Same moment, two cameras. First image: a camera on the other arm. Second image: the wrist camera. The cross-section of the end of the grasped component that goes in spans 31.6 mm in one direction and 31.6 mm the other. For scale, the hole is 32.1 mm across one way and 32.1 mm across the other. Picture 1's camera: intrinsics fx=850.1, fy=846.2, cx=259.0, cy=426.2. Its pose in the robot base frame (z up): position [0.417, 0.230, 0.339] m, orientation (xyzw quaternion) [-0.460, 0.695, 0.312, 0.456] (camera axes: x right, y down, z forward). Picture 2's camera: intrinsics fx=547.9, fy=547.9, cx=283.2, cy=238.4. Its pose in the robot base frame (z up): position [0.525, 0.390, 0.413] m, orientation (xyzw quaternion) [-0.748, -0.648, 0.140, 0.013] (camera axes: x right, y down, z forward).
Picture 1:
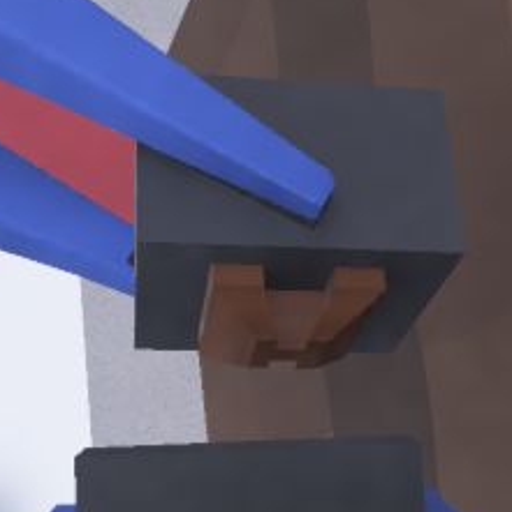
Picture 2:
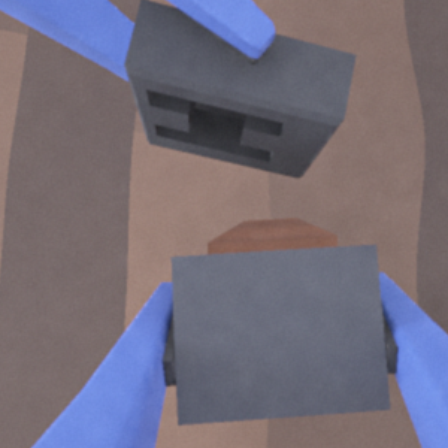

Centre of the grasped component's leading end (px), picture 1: (286, 354)
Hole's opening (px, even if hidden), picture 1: (232, 446)
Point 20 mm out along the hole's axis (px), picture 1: (227, 330)
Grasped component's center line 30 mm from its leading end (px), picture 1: (278, 220)
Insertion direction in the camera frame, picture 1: [0.04, 1.00, -0.06]
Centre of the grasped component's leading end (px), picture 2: (270, 223)
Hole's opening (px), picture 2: (215, 130)
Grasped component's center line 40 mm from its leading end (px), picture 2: (279, 372)
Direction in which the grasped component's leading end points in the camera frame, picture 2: [-0.06, -0.99, 0.12]
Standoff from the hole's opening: 18 mm
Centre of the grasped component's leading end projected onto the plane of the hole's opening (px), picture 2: (282, 160)
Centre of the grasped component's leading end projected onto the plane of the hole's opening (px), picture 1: (291, 448)
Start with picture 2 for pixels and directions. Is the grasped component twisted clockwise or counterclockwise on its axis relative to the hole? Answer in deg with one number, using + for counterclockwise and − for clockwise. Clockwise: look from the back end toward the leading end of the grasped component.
6
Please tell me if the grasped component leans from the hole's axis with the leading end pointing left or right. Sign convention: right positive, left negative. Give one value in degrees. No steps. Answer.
-15
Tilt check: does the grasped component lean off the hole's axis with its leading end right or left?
Left
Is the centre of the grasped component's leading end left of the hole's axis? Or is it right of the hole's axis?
Right
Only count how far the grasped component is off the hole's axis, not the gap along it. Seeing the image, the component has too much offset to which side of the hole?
The right
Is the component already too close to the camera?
No
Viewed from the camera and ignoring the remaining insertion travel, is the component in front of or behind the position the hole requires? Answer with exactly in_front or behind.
behind
